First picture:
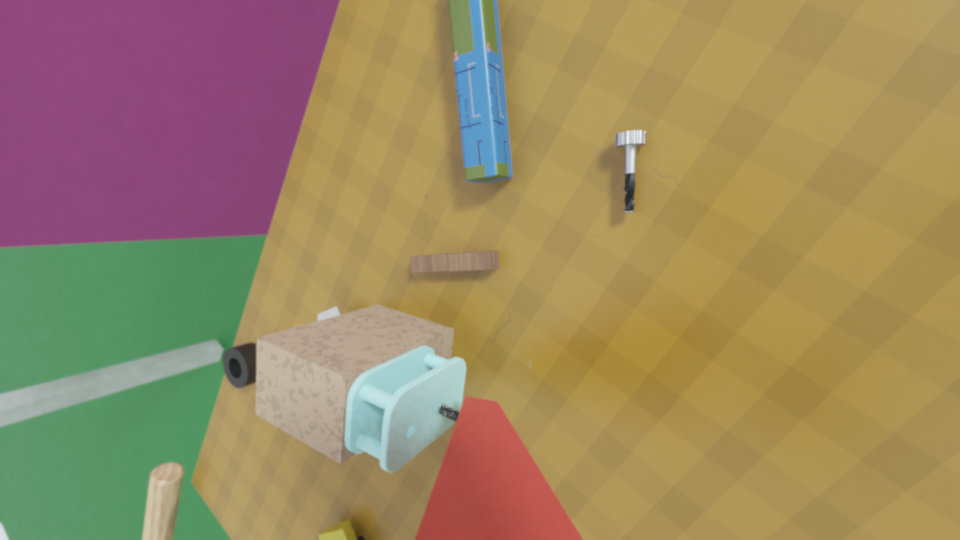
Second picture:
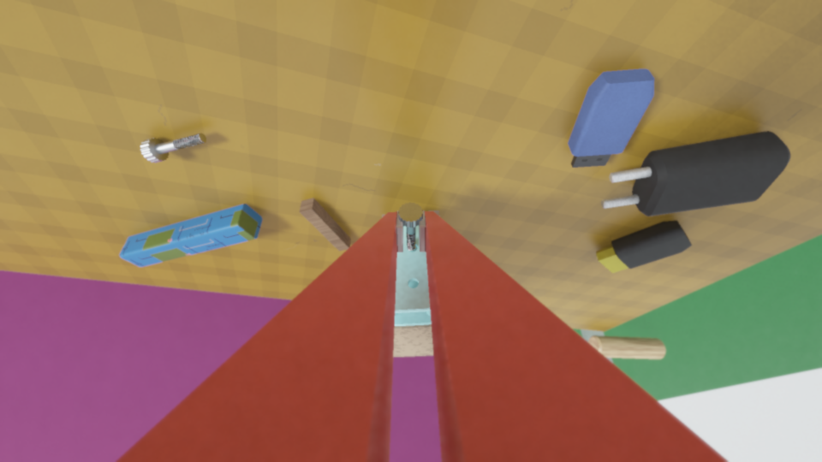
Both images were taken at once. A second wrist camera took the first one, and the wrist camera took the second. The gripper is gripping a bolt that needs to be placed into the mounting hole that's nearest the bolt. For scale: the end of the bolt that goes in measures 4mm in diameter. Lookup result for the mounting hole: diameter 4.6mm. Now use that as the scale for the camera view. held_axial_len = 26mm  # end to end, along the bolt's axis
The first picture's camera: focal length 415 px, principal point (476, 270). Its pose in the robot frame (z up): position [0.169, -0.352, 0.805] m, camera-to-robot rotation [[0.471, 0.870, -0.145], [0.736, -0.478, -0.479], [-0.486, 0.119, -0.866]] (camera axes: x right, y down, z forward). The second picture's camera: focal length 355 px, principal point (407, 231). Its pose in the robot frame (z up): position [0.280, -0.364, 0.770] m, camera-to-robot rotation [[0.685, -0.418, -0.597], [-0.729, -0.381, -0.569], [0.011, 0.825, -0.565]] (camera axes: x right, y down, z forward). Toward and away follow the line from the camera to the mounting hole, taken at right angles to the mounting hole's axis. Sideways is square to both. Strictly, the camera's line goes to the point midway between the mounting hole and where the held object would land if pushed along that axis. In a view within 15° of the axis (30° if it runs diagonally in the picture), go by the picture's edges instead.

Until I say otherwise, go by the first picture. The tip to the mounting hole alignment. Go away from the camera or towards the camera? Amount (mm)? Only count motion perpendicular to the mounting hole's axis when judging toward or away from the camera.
0 mm
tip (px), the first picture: (441, 408)
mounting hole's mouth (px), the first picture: (440, 409)
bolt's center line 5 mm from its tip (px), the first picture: (452, 414)
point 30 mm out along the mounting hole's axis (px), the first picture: (514, 441)
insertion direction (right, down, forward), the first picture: [-0.87, -0.20, 0.46]
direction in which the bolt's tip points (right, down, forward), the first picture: [-0.85, -0.29, 0.43]
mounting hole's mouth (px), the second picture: (412, 247)
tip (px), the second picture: (411, 247)
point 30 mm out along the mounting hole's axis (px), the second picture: (404, 205)
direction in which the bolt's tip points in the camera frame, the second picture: [0.02, 0.57, 0.82]
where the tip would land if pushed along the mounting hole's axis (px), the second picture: (411, 247)
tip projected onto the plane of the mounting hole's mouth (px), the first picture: (440, 407)
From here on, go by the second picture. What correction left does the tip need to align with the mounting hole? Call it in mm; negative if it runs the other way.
-1
